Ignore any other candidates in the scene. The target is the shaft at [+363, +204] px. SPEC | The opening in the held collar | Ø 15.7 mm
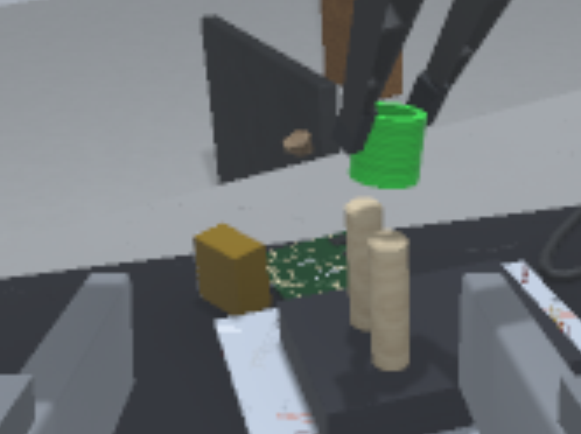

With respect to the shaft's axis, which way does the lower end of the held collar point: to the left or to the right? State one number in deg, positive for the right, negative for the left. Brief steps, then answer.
Lower end at (383, 178)
20 mm back along its center line: (390, 116)
If it were straight, that would be at (381, 119)
The difference has a component of 8.8 px to the right
At about 3.27 px/mm, that's 8.8 / 3.27 = 2.7 mm
Its upper end leans asin(2.7 / 20) = 8° that way, so its lower end points to the left
Answer: -8
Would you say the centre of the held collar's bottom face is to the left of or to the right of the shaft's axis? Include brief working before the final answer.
Lower end at (383, 178), shaft at (363, 204)
Gap along the axis ≈ 13.4 mm
Pushed straight on, it lands at (384, 215)
Its miss has a component of 21.0 px to the right
Scale that way ≈ 3.08 px/mm
Offset = 21.0 / 3.08 = 6.8 mm
Answer: Right
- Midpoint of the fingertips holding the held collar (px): (383, 130)
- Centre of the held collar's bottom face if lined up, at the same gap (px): (361, 167)
